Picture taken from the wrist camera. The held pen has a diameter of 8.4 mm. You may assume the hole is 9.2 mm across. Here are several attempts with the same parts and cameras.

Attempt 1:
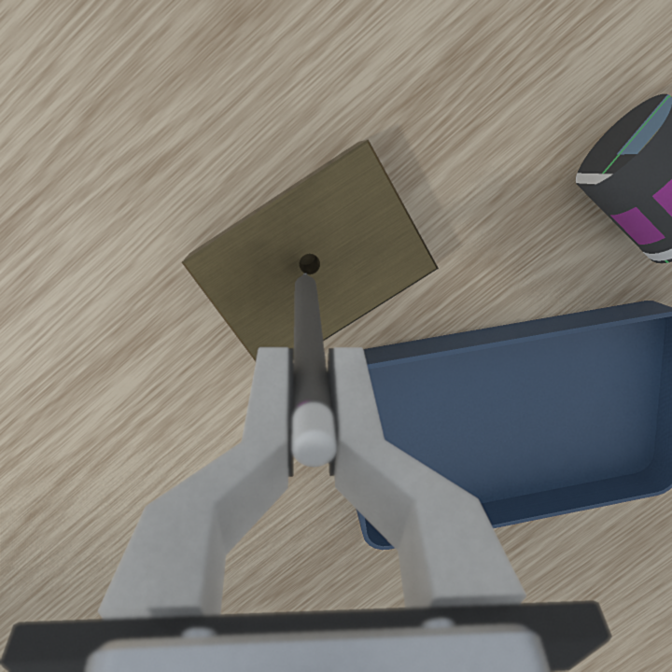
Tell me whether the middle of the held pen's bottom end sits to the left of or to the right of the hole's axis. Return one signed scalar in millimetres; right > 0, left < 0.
-2.7
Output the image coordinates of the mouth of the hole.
(309, 264)

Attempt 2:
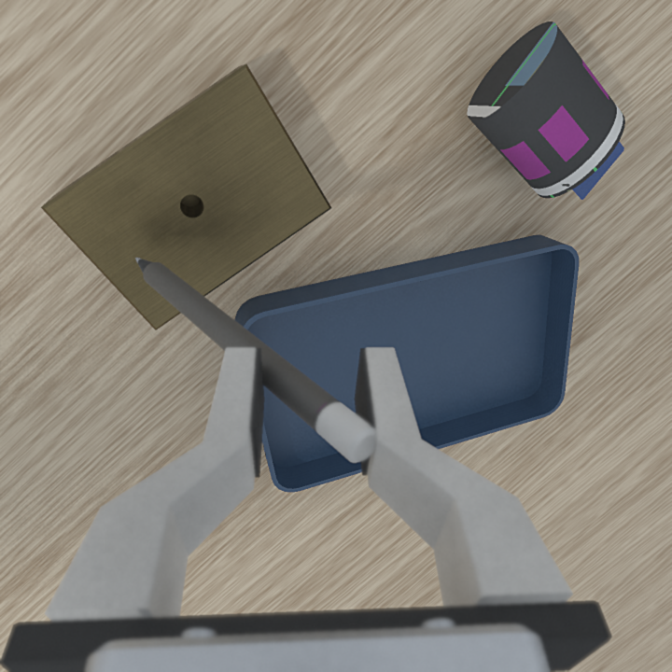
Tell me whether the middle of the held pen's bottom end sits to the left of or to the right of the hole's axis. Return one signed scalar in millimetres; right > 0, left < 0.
-22.1
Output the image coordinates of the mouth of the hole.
(192, 206)

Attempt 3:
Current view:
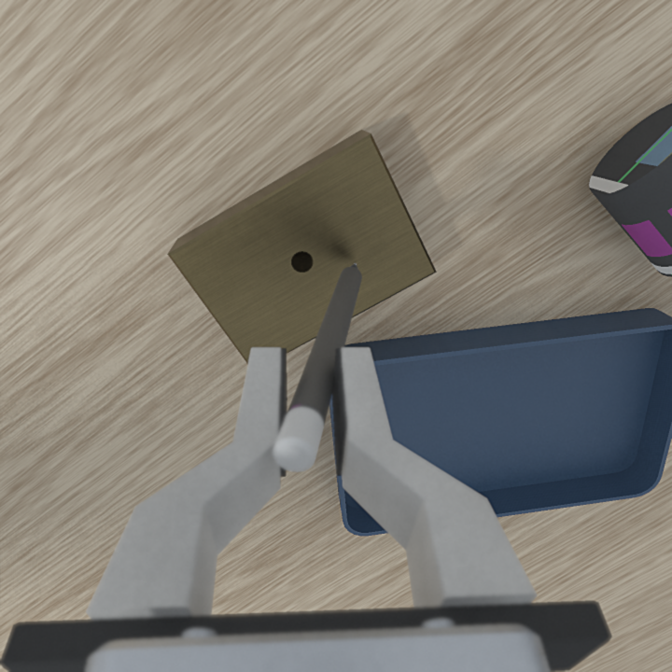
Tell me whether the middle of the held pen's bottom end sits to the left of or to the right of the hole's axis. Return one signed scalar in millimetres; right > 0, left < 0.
20.5
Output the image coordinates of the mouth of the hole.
(302, 262)

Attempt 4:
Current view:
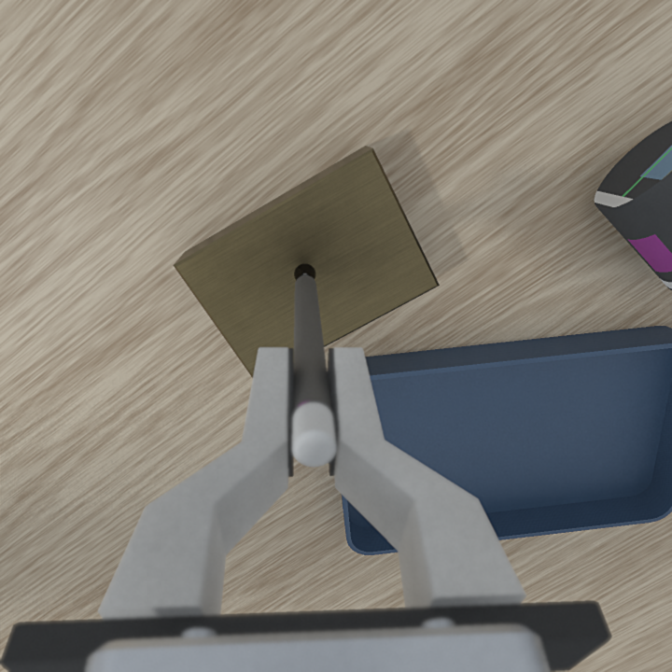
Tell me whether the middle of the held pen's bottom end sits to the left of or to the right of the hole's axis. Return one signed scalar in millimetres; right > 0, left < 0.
0.0
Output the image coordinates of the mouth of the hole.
(305, 274)
